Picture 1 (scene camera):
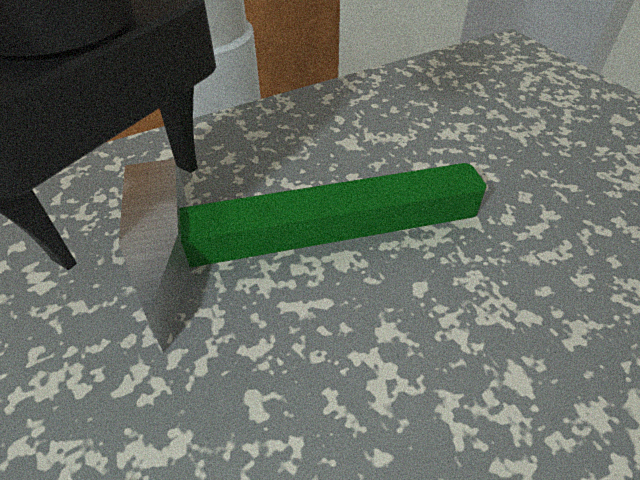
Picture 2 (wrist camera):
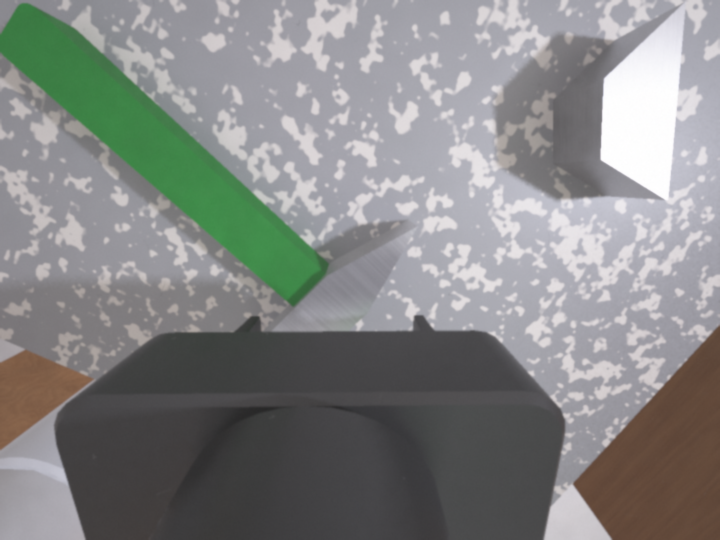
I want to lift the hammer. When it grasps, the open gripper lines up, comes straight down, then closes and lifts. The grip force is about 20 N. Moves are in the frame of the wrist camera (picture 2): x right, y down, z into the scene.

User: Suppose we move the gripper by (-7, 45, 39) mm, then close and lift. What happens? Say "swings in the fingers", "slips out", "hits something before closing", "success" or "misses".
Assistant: misses

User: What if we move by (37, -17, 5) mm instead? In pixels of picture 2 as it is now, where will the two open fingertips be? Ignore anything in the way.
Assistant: (336, 292) and (482, 291)

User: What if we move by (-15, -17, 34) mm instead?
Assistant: (252, 289) and (378, 288)

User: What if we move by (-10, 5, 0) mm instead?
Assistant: (240, 337) and (392, 336)

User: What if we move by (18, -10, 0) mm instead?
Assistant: (297, 307) and (449, 306)
